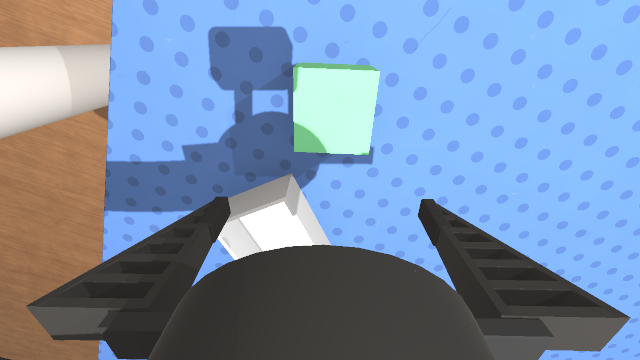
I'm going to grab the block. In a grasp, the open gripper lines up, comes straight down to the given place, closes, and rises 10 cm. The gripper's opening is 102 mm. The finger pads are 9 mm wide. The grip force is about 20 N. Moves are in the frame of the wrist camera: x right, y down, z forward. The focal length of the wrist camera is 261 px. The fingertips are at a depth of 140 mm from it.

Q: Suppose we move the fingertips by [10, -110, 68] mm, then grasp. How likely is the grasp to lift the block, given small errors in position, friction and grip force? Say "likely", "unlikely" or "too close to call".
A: unlikely
